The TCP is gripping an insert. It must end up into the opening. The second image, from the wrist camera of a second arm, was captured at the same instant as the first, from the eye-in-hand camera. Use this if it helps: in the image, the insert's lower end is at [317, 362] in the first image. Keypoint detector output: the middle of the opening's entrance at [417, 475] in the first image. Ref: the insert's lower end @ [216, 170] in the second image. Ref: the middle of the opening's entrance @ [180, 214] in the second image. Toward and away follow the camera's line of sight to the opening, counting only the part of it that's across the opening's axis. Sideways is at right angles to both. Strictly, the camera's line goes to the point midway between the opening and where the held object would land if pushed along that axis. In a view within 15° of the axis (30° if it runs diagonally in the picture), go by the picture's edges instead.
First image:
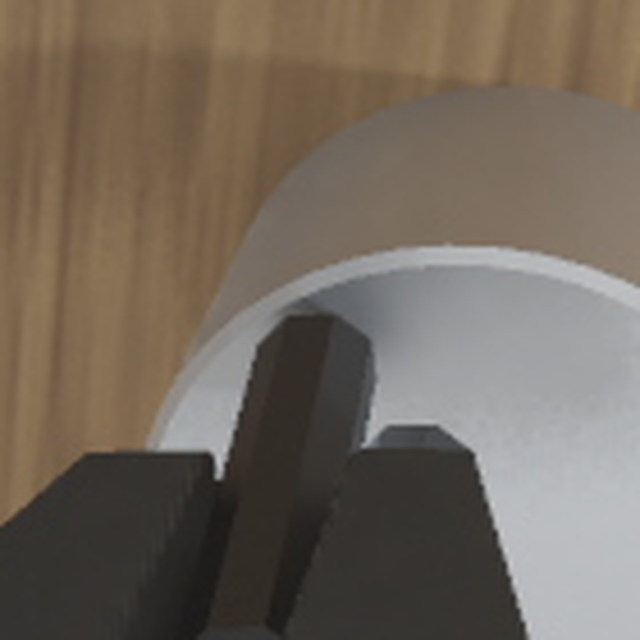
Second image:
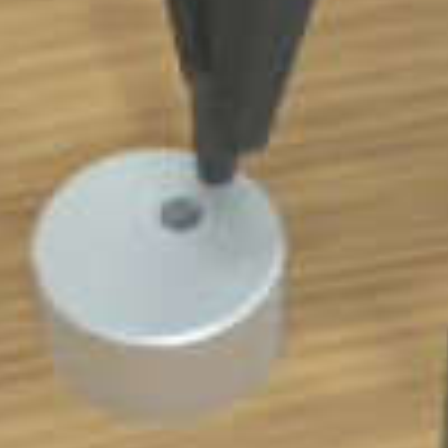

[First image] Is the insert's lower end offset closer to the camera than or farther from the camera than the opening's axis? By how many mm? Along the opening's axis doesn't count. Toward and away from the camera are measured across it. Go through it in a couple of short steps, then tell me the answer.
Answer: The first image: tip at [317, 362], opening at [417, 475]
The second image: tip at [216, 170], opening at [180, 214]
Let g be the gap along the axis, d the offset away from the first image's camera, and s the offset to the right in the first image
s ≈ -9.3 mm
In the first image it looks -5.9 mm out along the axis: 0.56 g + 0.83 d + 0.04 s = -5.9
In the second image it looks 7.9 mm across the axis (right is positive): -1.0 d + 0.02 s = 7.9
Solving: g = 2.1 mm, d = -8.1 mm
=> closer, 8.1 mm
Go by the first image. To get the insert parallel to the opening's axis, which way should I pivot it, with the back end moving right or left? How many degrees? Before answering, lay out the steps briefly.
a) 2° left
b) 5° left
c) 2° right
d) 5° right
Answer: Tip at [317, 362]
30 mm back along its center line: [254, 632]
If it were straight, that would be at [217, 614]
The difference has a component of 40.7 px right
At about 17.05 px/mm, that's 40.7 / 17.05 = 2.4 mm
Its back end leans asin(2.4 / 30) = 5° that way, so its tip points left
=> b
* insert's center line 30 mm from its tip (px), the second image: [211, 74]
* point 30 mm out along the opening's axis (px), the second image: [174, 110]
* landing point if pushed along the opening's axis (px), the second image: [216, 177]
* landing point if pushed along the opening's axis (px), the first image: [323, 347]
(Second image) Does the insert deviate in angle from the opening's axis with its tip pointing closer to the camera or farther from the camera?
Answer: farther
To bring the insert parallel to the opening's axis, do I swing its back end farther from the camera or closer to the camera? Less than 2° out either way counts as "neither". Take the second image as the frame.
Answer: farther
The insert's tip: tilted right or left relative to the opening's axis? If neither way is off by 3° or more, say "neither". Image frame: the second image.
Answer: neither
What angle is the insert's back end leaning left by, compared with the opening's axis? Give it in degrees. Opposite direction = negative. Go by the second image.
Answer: 1
